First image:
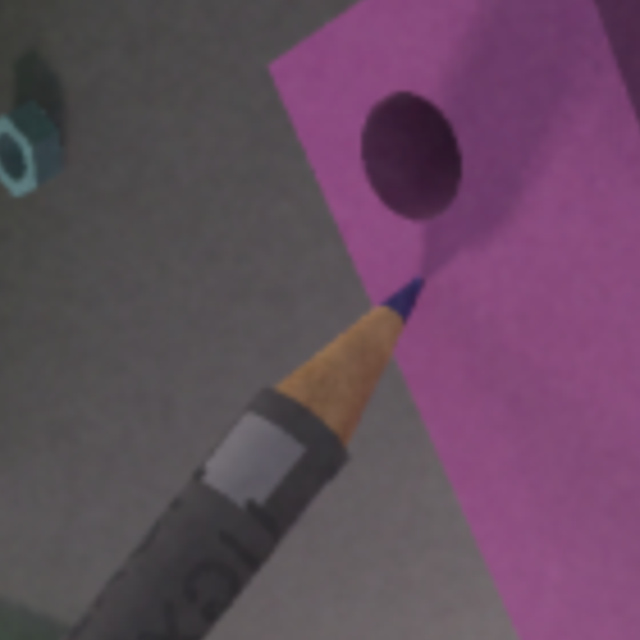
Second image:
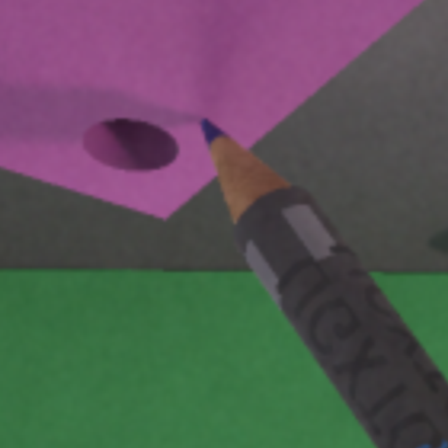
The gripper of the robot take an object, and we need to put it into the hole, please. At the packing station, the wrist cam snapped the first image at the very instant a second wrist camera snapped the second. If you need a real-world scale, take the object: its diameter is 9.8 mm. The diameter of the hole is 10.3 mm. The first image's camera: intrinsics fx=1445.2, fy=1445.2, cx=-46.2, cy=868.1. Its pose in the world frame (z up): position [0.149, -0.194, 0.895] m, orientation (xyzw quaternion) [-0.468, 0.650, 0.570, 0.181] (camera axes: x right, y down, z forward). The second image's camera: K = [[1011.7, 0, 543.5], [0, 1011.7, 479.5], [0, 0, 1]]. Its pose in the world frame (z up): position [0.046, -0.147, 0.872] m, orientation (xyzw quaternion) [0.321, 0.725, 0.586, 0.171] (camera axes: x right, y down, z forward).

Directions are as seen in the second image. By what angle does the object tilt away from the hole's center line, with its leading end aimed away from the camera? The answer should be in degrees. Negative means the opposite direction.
11
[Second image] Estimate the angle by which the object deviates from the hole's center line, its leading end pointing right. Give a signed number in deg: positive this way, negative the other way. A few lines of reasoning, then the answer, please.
Leading end at (204, 121)
30 mm back along its center line: (347, 323)
If it were straight, that would be at (216, 373)
The difference has a component of 129.5 px right
At about 9.89 px/mm, that's 129.5 / 9.89 = 13.1 mm
Its back end leans asin(13.1 / 30) = 26° that way, so its leading end points left
Answer: -26
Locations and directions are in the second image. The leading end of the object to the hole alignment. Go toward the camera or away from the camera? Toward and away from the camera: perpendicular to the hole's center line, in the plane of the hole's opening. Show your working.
The second image: leading end at (204, 121), hole at (131, 146)
The first image: leading end at (420, 280), hole at (409, 158)
Let g be the gap along the axis, d the offset away from the second image's camera, and s the offset to the right in the second image
s ≈ 7.8 mm
In the second image it looks -3.3 mm out along the axis: 0.83 g + 0.55 d - 0.02 s = -3.3
In the first image it looks 9.0 mm across the axis (down is positive): -0.9 d + 0.43 s = 9.0
Solving: g = 0.4 mm, d = -6.3 mm
Answer: away
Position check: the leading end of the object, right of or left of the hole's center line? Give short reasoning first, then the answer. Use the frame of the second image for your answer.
Leading end at (204, 121), hole at (131, 146)
Gap along the axis ≈ 0.4 mm
Pushed straight in, it lands at (204, 118)
Its miss has a component of 74.2 px right
Scale that way ≈ 9.48 px/mm
Offset = 74.2 / 9.48 = 7.8 mm
Answer: right
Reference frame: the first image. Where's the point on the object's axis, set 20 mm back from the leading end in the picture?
(268, 469)
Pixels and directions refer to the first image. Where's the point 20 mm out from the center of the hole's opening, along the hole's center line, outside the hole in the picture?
(234, 269)
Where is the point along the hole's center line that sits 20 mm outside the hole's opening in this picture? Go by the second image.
(135, 306)
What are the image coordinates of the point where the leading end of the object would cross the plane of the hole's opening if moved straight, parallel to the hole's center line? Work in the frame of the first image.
(423, 278)
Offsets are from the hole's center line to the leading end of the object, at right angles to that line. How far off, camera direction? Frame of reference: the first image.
4.7 mm too far from the camera.
